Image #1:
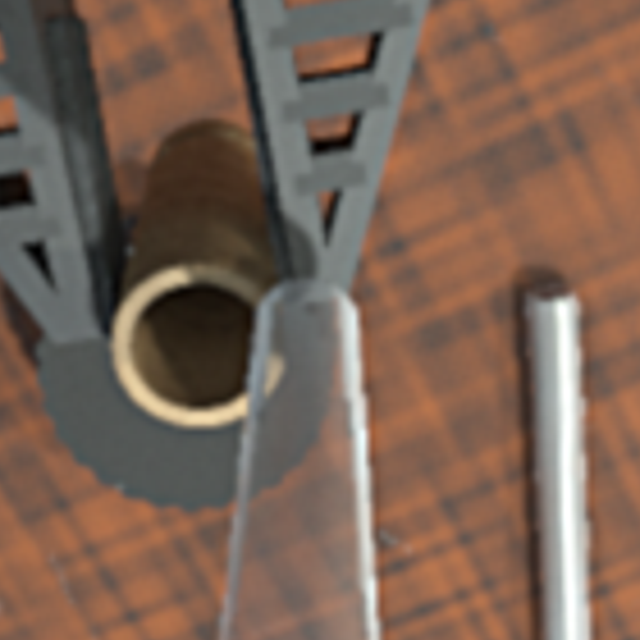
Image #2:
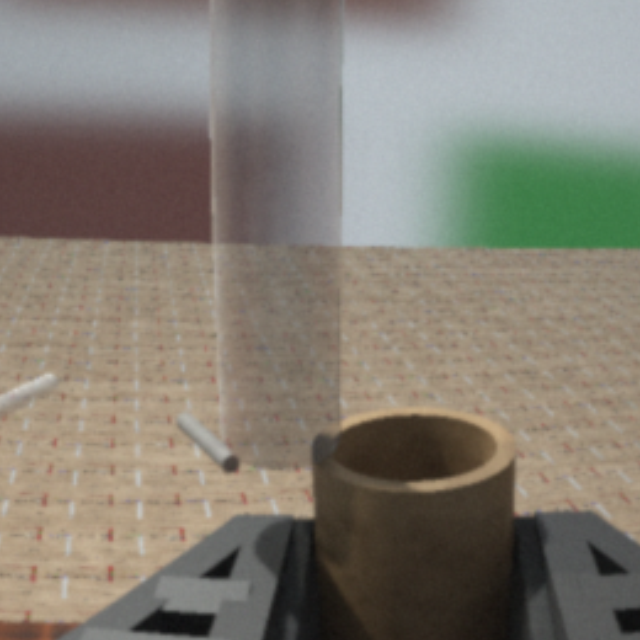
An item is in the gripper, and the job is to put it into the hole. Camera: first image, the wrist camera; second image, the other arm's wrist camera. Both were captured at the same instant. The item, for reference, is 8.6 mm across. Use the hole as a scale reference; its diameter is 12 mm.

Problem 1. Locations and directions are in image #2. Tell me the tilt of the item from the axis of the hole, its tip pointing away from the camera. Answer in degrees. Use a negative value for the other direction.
2.3
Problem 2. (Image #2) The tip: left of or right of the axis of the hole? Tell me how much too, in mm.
9.5 mm left
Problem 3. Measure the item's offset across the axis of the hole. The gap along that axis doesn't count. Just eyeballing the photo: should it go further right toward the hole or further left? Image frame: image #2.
It should go further right.
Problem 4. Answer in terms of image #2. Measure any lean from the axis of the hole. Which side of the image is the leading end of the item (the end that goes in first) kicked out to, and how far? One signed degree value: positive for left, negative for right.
1.9°
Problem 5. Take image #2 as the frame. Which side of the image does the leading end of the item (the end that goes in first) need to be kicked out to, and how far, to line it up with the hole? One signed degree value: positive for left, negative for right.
-1.9°
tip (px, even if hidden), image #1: (306, 322)
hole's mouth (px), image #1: (199, 347)
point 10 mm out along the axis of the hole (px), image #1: (195, 394)
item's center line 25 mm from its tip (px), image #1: (304, 441)
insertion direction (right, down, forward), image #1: [0.03, -0.31, 0.95]
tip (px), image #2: (281, 444)
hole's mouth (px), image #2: (413, 445)
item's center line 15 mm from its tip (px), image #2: (277, 240)
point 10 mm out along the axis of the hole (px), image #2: (412, 312)
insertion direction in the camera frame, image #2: [0.02, 0.99, 0.13]
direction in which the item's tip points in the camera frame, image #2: [-0.01, 0.98, 0.17]
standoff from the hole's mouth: 0.3 mm
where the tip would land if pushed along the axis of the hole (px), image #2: (281, 449)
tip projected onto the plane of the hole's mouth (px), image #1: (306, 321)
